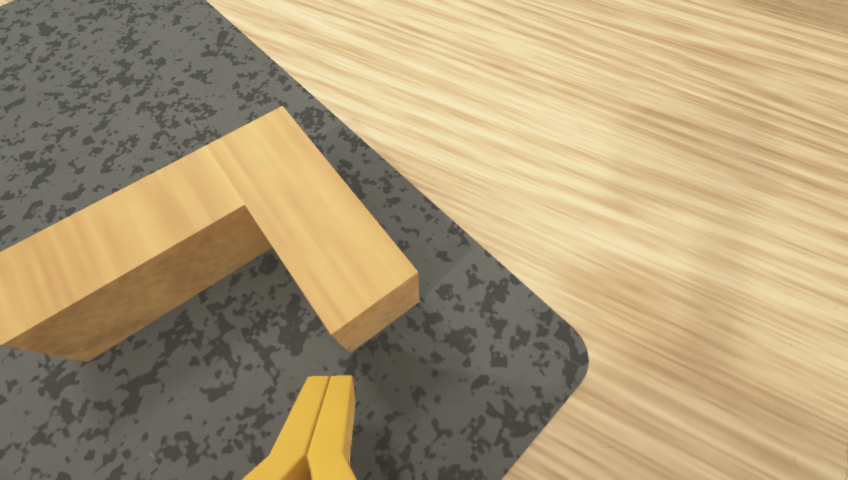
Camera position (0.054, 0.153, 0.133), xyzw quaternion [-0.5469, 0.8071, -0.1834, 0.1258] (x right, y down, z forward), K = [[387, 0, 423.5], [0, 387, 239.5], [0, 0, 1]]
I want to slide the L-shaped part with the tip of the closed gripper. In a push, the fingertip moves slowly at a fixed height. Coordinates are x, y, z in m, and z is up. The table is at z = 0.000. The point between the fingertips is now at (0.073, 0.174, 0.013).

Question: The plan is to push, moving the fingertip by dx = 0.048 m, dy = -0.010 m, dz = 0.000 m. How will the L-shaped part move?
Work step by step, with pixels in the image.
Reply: The push goes from (331, 390) to (321, 239).
In the image, it goes mostly up.
The center of mass is at (237, 238).
The push's line passes right of the center of mass.
Pushing up, right of the center of mass, turns it counterclockwise.
Answer: It slides, and turns counterclockwise by about 25° (seen from above).
